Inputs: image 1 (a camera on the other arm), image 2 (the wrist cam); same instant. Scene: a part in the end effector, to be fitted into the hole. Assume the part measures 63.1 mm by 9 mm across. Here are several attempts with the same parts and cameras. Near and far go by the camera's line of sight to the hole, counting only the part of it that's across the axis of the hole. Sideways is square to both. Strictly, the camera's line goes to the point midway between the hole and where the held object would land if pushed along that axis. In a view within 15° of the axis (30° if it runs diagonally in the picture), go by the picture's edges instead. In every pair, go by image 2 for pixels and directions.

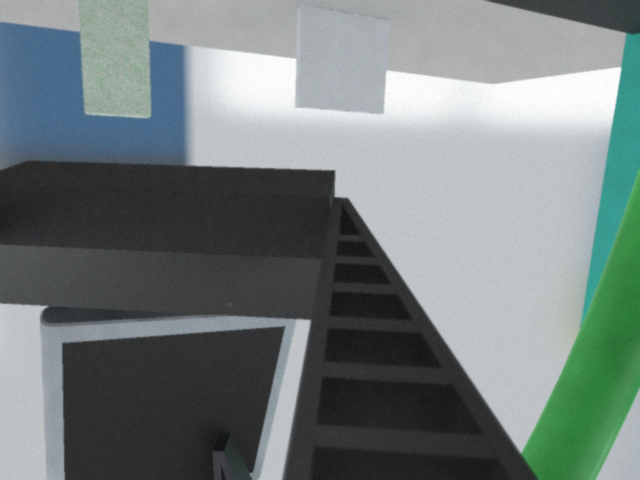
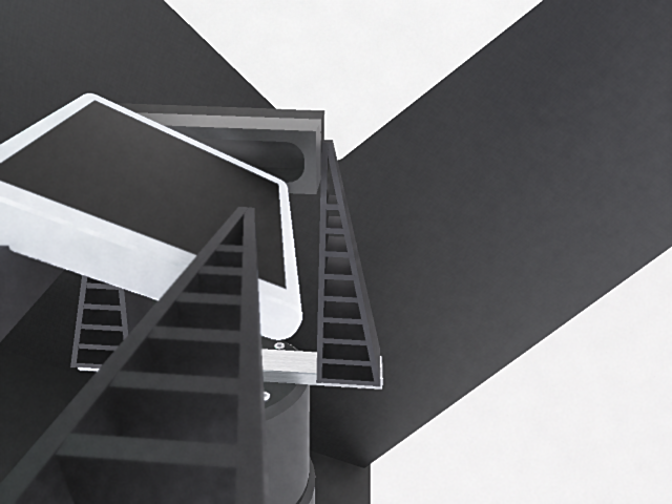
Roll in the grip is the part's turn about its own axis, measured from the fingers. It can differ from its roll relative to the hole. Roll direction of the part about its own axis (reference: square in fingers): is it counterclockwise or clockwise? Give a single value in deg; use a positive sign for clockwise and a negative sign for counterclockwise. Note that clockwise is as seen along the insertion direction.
28

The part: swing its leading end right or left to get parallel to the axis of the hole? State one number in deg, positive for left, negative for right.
-12

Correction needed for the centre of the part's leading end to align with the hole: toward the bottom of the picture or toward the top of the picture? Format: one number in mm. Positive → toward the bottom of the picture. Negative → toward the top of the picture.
4.3

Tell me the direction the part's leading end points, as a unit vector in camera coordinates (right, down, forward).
[-0.13, -0.47, 0.87]

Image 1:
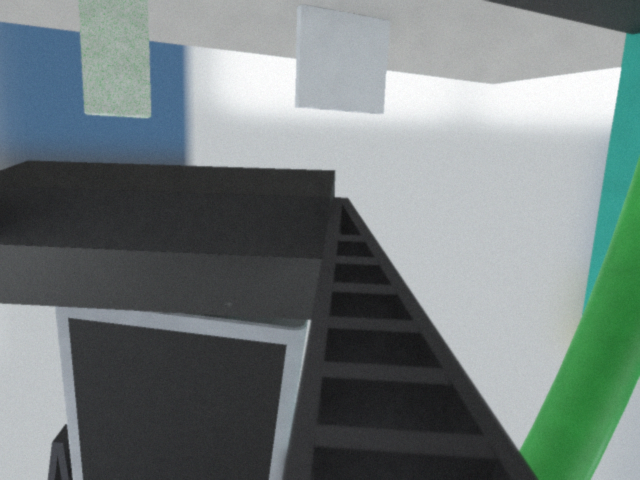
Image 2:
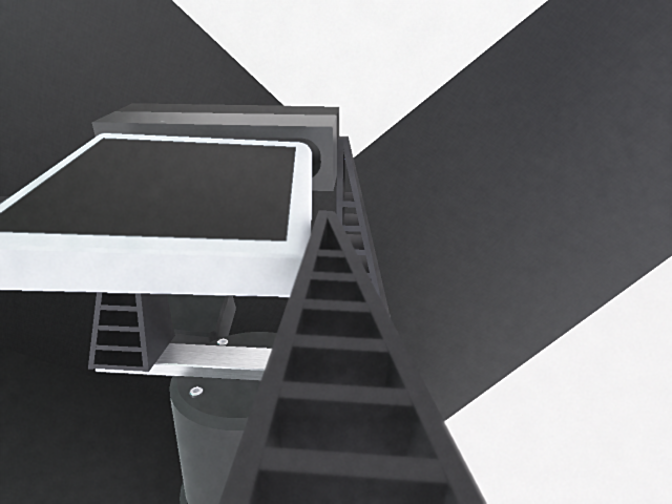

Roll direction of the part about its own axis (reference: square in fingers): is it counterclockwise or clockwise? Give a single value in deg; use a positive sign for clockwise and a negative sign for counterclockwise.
2

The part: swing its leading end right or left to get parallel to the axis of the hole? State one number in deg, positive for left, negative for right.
-7

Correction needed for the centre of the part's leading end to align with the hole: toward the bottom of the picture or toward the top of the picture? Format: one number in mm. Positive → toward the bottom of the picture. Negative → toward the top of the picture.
3.6

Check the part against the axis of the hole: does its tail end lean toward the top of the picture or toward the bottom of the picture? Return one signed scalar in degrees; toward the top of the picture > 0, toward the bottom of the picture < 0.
0

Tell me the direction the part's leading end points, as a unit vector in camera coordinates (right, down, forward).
[-0.05, -0.48, 0.88]

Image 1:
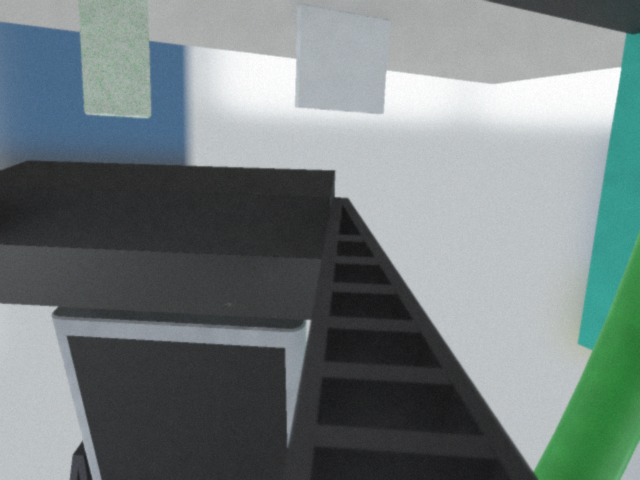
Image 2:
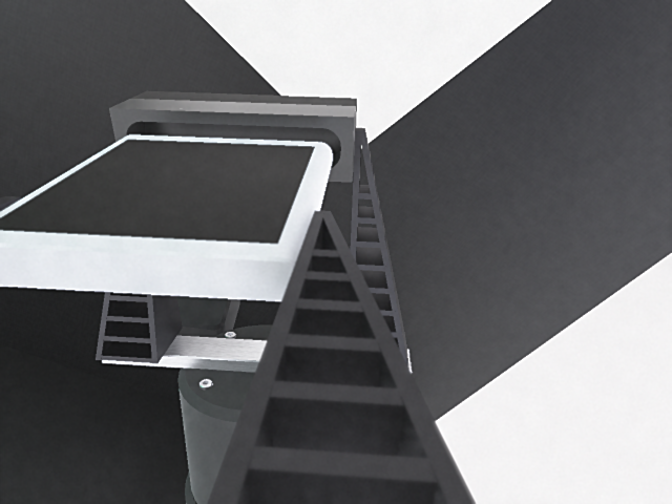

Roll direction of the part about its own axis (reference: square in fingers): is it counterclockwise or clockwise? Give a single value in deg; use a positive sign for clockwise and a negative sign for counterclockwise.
0

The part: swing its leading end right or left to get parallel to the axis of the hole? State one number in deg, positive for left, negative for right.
0

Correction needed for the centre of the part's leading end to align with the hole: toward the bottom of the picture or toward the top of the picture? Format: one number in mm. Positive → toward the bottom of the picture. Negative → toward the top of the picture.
0.0

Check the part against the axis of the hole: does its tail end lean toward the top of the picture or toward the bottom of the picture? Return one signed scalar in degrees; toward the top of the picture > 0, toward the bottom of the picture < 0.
0

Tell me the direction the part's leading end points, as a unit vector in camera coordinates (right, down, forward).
[0.07, -0.48, 0.88]

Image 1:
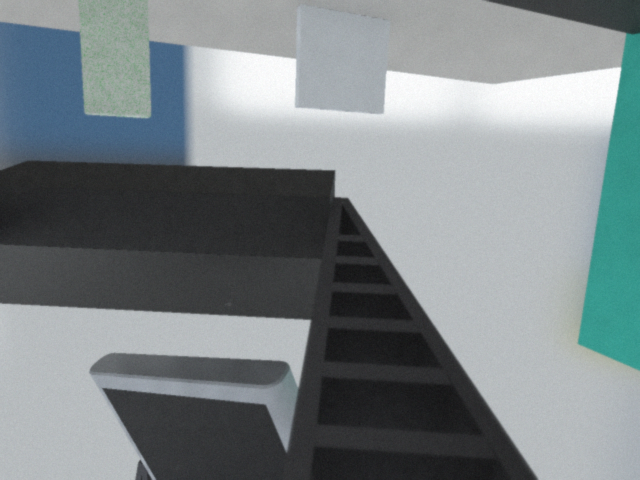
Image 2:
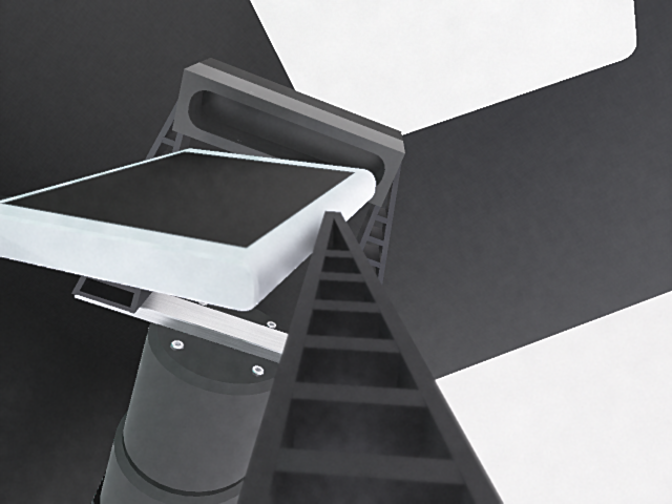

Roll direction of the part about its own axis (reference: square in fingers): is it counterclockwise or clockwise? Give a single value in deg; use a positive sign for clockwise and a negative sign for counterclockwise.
1

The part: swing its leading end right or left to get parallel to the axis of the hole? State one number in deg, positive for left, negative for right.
17

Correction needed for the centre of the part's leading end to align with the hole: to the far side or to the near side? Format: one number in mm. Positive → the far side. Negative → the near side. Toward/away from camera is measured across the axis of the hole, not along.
-4.0

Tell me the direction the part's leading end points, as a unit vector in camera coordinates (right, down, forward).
[0.33, -0.35, 0.88]
